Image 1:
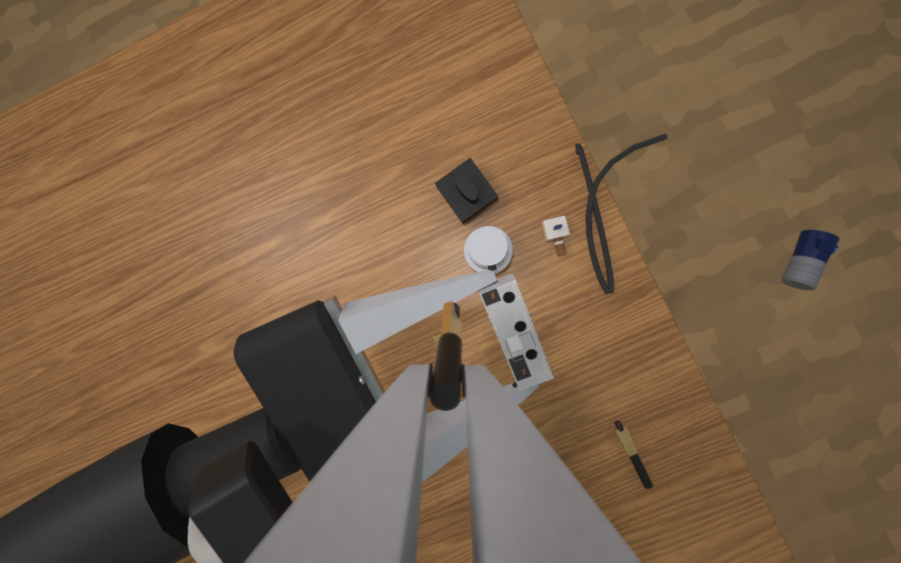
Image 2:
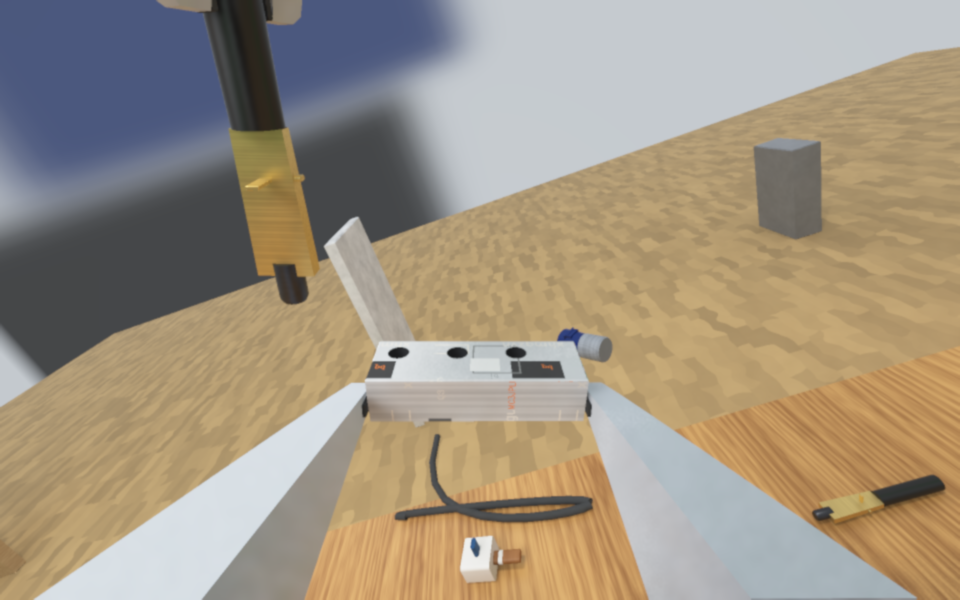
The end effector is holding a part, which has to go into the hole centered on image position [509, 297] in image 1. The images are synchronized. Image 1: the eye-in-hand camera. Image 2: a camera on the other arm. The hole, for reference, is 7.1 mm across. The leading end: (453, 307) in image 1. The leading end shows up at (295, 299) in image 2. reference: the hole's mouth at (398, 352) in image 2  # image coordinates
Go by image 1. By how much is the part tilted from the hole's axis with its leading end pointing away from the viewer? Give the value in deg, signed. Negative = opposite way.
-2

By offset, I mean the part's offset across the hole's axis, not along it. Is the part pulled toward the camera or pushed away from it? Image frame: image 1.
pulled

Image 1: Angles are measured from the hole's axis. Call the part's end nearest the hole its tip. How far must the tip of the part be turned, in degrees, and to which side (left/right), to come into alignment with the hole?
3 degrees, left

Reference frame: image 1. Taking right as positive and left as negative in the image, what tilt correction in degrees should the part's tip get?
-3°

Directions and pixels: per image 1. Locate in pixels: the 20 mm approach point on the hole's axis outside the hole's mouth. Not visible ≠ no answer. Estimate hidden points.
(514, 309)

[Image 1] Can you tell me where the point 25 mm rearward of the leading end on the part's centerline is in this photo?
(451, 329)

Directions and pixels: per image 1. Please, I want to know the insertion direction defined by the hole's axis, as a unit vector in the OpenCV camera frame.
[0.00, -0.27, 0.96]

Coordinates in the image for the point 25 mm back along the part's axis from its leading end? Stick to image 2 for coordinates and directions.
(273, 195)

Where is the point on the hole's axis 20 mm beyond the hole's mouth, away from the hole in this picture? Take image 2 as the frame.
(393, 298)

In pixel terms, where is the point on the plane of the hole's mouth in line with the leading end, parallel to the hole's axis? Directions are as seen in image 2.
(318, 408)

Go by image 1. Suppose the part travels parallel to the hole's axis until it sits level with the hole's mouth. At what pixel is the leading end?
(452, 288)

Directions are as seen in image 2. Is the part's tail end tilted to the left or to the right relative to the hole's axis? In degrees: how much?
0°
